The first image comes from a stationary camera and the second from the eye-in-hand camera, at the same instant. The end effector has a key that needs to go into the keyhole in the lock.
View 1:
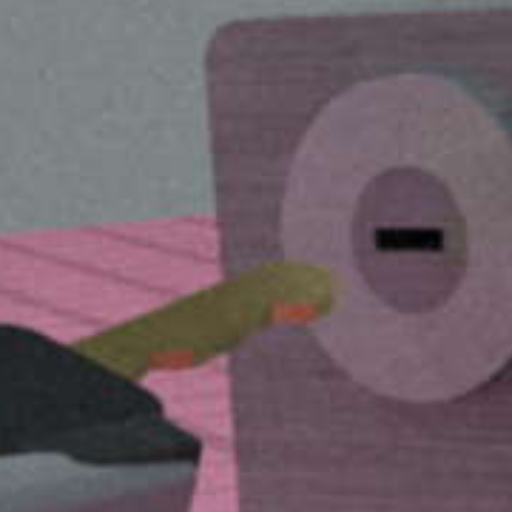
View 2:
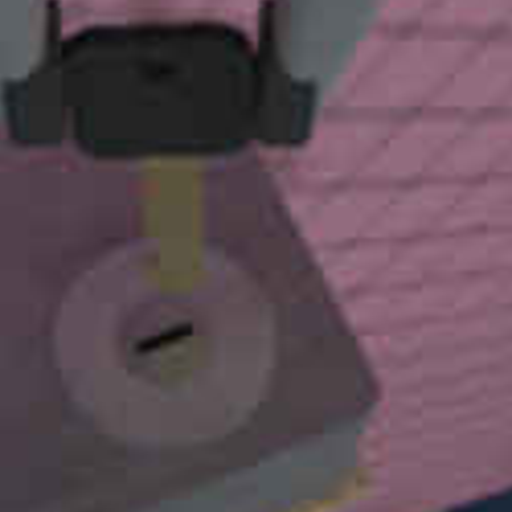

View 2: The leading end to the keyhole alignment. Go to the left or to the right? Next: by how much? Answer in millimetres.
2 mm left
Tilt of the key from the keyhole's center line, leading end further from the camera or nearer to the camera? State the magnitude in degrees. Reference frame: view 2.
7.0 deg nearer
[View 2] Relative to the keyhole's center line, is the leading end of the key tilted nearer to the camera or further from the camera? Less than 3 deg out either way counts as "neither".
nearer
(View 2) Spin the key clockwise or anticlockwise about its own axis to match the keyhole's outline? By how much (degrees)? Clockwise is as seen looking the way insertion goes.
23.7 deg anticlockwise
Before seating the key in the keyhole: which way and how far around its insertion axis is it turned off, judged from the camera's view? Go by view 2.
clockwise 23.7°
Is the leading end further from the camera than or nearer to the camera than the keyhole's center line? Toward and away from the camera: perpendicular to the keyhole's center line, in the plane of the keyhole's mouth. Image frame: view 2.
further
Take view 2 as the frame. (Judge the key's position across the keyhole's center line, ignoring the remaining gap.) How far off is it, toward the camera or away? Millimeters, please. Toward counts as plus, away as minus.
-4 mm
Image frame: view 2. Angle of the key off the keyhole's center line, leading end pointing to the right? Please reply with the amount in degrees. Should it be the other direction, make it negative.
+3.4
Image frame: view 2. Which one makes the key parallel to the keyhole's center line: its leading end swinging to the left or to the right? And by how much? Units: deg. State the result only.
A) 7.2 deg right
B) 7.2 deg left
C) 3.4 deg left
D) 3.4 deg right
C
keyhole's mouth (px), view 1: (409, 239)
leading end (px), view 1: (323, 279)
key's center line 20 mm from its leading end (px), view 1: (182, 337)
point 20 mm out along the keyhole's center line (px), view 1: (270, 265)
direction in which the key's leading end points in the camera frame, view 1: [0.56, -0.24, 0.79]
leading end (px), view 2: (177, 288)
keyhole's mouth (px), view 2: (165, 338)
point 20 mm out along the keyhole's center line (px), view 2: (165, 280)
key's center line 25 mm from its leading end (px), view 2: (168, 182)
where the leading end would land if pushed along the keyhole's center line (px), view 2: (177, 314)
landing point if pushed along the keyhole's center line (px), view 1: (386, 266)
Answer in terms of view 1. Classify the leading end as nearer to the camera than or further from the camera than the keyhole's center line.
further
